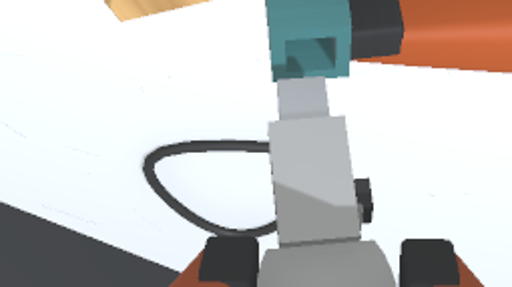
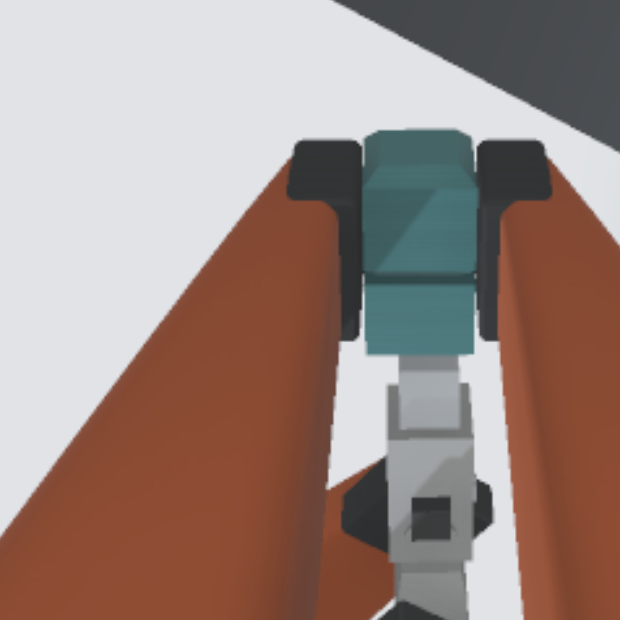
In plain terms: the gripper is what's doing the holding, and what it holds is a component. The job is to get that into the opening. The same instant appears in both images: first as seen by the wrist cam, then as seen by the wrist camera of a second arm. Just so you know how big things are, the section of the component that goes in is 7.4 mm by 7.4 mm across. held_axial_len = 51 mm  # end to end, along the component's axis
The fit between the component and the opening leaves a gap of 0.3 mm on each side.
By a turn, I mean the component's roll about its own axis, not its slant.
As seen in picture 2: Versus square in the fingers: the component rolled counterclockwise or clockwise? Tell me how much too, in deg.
counterclockwise, 1°
